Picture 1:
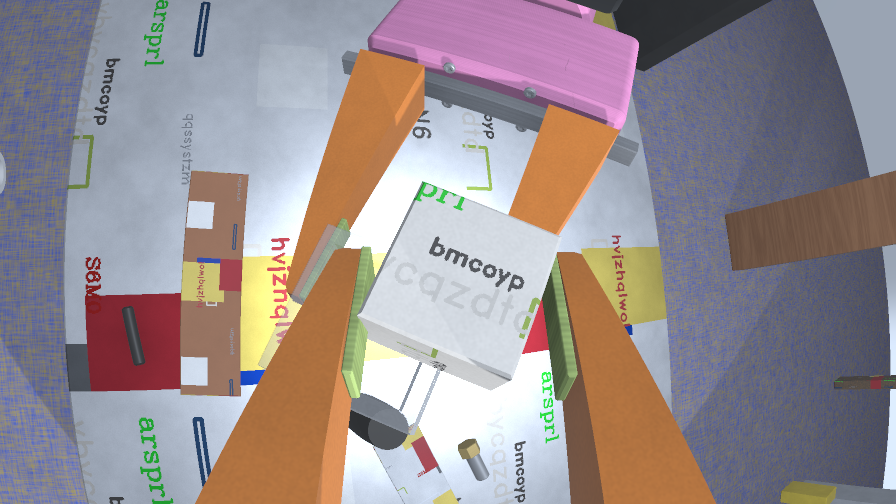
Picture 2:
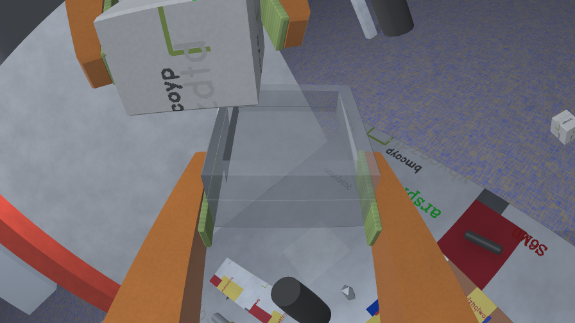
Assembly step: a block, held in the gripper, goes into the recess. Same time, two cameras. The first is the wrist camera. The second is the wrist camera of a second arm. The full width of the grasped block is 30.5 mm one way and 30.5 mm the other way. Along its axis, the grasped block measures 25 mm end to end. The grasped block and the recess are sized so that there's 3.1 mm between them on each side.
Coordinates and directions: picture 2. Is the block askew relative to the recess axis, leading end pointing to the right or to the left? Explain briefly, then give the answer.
Leading end at [202, 77]
20 mm back along its center line: [187, 3]
If it were straight, that would be at [192, 2]
The difference has a component of 5.4 px to the left
At about 4.34 px/mm, that's 5.4 / 4.34 = 1.2 mm
Its back end leans asin(1.2 / 20) = 3° that way, so its leading end points to the right
So: right
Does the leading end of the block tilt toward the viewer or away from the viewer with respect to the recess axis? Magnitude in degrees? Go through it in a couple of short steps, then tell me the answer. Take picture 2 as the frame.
If it were straight, the block would be seen about 64° from end-on
It's seen about 64° from end-on
Its back end leans 64 - 64 = 0°
So: 0°
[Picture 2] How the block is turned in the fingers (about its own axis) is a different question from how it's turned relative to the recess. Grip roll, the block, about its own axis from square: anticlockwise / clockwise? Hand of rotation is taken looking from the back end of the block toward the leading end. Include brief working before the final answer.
Across its leading end, its midline runs from [151, 83] to [259, 73]
Square in the fingers, that would run from [148, 93] to [256, 64]
So it's rolled about 21° clockwise
So: clockwise
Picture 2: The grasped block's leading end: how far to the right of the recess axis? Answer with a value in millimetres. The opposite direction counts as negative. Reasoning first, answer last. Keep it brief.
Leading end at [202, 77], recess at [289, 120]
Gap along the axis ≈ 19.7 mm
Pushed straight in, it lands at [212, 137]
Its miss has a component of 78.4 px to the left
Scale that way ≈ 3.34 px/mm
Offset = 78.4 / 3.34 = 23.5 mm
So: -23.5
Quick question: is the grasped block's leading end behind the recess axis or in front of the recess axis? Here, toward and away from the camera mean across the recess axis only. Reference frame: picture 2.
in front
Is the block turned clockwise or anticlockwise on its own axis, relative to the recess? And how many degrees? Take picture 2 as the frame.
0°
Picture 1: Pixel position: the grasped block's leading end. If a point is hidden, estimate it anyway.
[453, 306]
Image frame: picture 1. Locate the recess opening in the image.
[364, 322]
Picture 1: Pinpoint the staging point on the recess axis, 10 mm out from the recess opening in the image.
[358, 313]
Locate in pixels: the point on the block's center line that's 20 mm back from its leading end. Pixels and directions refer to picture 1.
[462, 280]
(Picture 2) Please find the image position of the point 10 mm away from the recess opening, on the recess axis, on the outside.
[290, 92]
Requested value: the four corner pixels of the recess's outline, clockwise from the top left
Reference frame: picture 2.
[236, 90], [338, 91], [359, 160], [222, 160]
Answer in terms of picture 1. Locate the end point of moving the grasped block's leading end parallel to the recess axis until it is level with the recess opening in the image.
[451, 325]
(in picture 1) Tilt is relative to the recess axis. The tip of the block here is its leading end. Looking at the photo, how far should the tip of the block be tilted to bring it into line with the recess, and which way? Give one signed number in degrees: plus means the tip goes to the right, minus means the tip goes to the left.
4°
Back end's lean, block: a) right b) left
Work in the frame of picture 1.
a
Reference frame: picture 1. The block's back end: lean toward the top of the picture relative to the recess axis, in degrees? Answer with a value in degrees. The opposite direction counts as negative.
0
